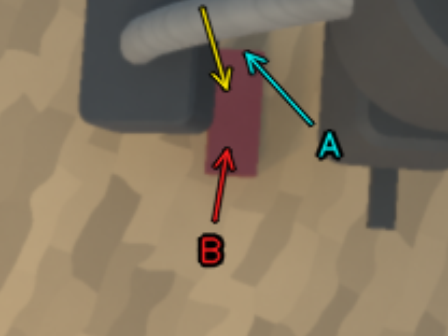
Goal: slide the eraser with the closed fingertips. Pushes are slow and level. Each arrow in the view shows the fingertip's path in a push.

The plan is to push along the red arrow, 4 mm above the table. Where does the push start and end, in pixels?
From (215, 220) to (227, 150)

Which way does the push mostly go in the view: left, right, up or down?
up

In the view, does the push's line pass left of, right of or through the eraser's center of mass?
Through it

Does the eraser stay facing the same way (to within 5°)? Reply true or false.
true
